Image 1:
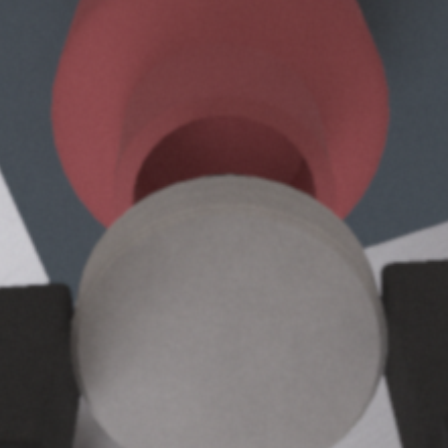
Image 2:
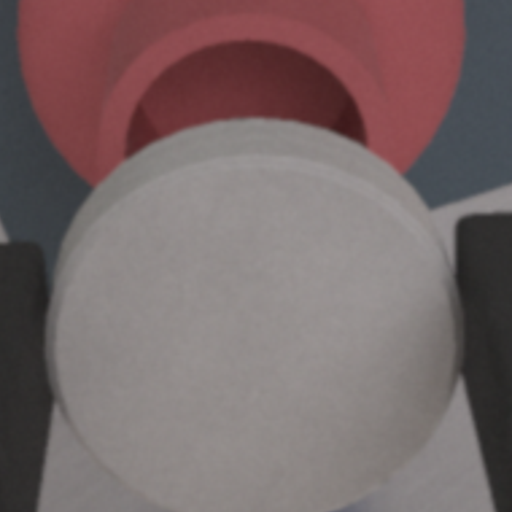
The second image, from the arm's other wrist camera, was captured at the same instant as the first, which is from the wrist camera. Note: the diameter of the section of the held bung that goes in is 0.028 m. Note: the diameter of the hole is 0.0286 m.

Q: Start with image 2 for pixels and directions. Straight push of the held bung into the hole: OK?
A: Yes. It's lined up and straight, so slide it straight in.
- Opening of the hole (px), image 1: (224, 202)
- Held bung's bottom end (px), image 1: (227, 253)
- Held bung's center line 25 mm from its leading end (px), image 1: (229, 337)
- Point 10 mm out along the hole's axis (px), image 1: (225, 228)
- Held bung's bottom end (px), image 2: (249, 223)
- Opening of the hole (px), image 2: (246, 154)
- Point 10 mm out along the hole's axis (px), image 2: (248, 189)
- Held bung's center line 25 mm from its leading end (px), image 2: (255, 333)
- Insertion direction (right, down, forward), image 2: [-0.04, -0.38, 0.92]
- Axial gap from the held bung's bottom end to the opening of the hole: 18.8 mm
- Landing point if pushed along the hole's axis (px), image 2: (246, 154)
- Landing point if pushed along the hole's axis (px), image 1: (224, 202)
